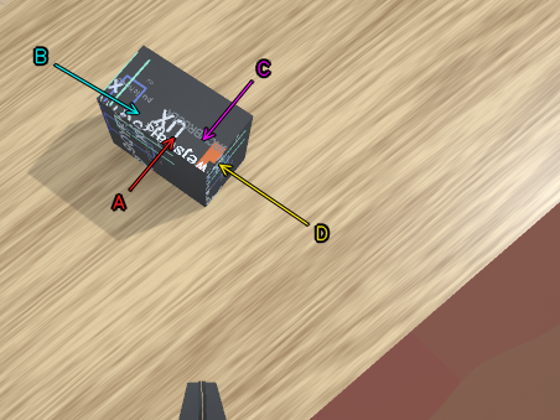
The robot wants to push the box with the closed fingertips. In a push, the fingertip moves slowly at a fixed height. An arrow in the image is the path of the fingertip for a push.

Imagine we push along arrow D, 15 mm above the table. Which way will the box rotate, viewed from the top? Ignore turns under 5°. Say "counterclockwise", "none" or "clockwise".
none
